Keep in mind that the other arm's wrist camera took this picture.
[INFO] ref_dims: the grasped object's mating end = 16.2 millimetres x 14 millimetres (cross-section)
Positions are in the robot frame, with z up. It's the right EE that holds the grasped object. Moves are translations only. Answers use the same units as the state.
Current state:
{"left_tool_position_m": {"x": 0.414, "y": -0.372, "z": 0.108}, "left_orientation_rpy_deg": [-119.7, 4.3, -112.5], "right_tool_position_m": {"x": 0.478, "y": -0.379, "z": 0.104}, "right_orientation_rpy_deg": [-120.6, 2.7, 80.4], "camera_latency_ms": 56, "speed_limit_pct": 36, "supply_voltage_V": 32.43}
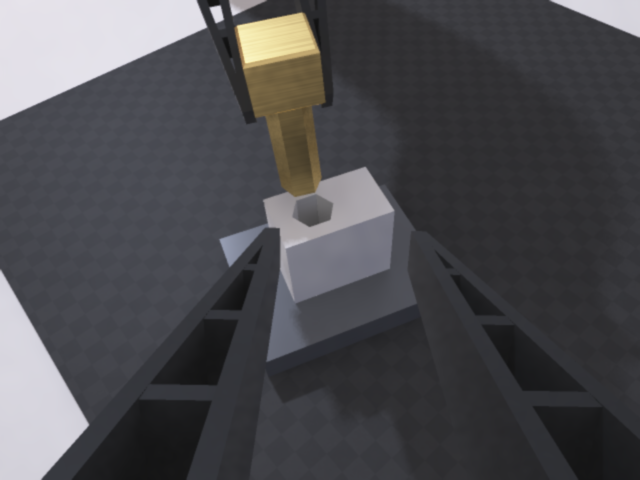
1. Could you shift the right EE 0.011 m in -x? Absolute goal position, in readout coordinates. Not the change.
{"x": 0.467, "y": -0.379, "z": 0.104}

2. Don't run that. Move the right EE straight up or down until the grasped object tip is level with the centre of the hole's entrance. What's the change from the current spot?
{"x": 0.000, "y": 0.000, "z": -0.011}

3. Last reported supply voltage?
32.43 V
